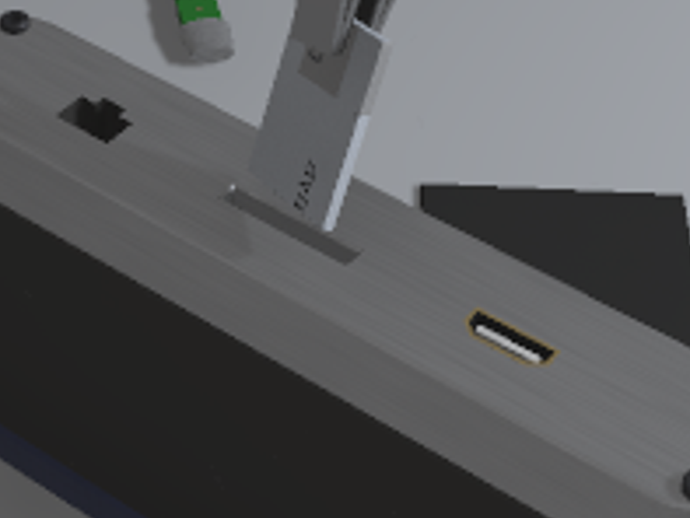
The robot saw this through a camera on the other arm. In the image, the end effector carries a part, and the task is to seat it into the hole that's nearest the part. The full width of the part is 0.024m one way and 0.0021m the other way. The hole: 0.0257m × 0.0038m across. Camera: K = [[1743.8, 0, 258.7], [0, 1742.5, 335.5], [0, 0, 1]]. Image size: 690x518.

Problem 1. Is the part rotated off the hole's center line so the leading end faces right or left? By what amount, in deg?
14.2° left

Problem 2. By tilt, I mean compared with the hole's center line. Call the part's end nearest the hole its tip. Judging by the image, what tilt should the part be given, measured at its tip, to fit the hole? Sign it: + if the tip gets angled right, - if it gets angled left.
14.2°

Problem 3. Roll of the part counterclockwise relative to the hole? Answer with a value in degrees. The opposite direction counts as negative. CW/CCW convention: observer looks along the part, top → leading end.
-24.9

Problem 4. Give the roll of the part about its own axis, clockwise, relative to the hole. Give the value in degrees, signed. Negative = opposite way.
24.9

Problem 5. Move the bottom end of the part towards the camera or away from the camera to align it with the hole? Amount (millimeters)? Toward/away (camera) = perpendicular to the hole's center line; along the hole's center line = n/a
0.2 mm towards

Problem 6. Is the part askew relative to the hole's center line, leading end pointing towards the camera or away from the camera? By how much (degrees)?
24.3° towards

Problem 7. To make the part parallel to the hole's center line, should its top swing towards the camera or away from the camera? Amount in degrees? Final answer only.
24.3° towards
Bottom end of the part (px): [288, 200]
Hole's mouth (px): [289, 223]
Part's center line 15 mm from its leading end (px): [315, 115]
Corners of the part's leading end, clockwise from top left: [246, 170], [257, 171], [332, 231], [321, 231]
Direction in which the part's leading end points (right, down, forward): [-0.28, 0.88, 0.38]
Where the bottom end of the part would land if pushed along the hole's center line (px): [287, 222]
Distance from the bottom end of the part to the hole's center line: 0.3 mm
